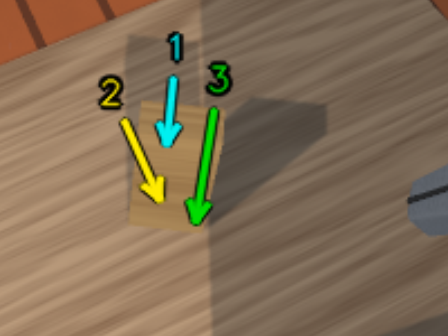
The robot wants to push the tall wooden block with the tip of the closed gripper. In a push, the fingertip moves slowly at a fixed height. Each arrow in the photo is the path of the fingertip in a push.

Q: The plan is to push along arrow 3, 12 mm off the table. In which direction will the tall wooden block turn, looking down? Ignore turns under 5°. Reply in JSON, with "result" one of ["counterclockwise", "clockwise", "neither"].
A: {"result": "clockwise"}
